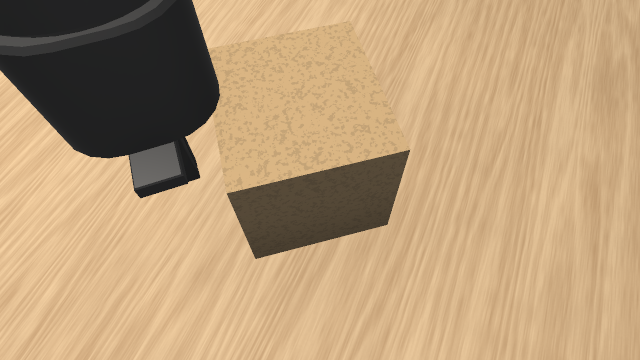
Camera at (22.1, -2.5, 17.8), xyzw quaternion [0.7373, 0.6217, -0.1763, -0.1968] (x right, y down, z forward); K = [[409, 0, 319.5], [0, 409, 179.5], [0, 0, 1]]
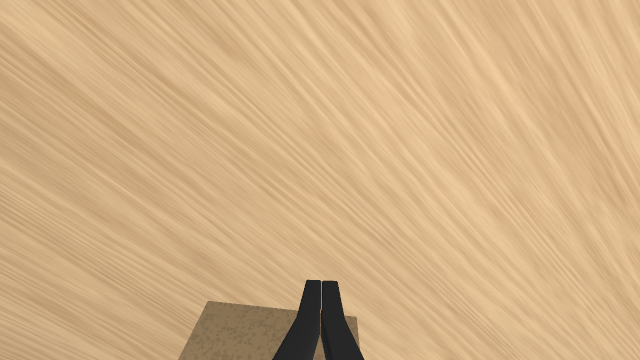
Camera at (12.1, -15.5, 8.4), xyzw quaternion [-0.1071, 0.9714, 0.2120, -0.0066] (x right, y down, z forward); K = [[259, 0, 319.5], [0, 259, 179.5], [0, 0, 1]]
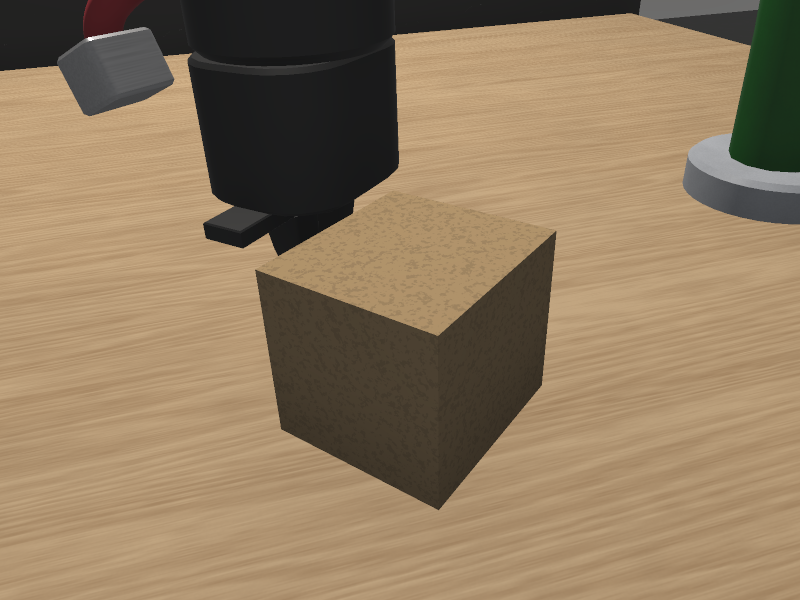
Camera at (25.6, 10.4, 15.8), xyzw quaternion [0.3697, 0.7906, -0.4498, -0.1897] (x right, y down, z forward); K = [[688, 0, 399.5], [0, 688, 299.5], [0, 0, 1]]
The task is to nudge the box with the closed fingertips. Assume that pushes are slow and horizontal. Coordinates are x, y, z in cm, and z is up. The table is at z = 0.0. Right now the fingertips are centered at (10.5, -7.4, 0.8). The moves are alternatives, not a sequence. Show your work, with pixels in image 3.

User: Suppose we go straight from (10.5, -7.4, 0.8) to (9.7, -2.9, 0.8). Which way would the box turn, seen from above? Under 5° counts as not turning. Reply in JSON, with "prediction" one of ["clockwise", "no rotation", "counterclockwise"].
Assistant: Center of mass: (413, 333)
Path: (324, 321) to (424, 351)
Looking along the push, its line passes 2.1 cm left of the center of mass.
Pushing on the left turns it clockwise.
Answer: {"prediction": "clockwise"}

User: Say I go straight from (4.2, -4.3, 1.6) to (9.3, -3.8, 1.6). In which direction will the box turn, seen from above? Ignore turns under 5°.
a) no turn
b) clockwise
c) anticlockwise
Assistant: Center of mass: (413, 333)
Path: (480, 265) to (412, 320)
Looking along the push, its line passes 1.8 cm right of the center of mass.
Pushing on the right turns it counterclockwise.
Answer: c
